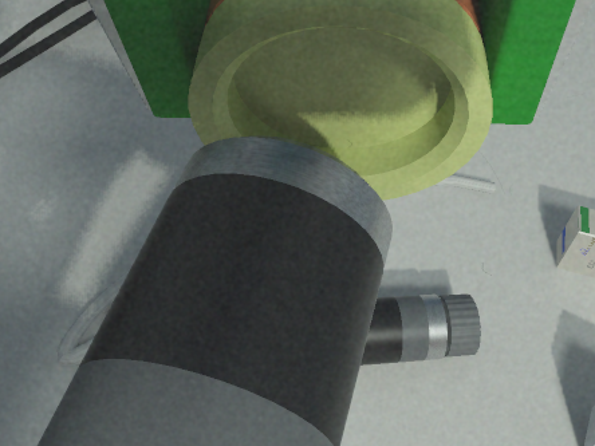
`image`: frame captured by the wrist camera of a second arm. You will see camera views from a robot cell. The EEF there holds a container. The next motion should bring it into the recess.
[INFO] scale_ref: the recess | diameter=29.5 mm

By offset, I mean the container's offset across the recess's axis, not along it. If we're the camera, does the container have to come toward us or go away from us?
toward us
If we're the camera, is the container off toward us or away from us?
away from us
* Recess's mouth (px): [341, 121]
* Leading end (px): [292, 195]
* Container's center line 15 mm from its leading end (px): [248, 310]
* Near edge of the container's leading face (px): [294, 140]
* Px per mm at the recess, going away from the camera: 5.0
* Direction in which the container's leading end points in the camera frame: [0.23, -0.73, 0.65]
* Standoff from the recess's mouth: 11.3 mm
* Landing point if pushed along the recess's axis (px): [299, 122]
